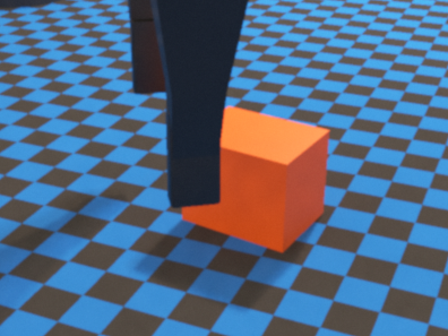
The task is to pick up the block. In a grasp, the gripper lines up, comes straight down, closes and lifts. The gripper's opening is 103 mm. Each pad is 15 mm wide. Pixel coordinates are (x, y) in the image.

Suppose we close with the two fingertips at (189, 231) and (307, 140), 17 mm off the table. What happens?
It's held firmly, and lifts cleanly.
